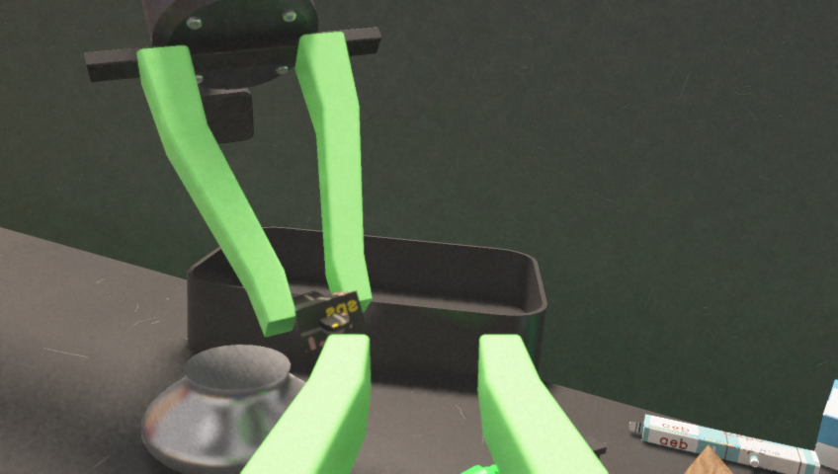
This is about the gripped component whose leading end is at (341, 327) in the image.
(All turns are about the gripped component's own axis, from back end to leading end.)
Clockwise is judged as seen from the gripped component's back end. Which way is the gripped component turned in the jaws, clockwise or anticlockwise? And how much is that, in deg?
Clockwise, 5°
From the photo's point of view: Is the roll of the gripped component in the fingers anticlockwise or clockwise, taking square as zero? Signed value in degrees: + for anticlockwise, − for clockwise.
5
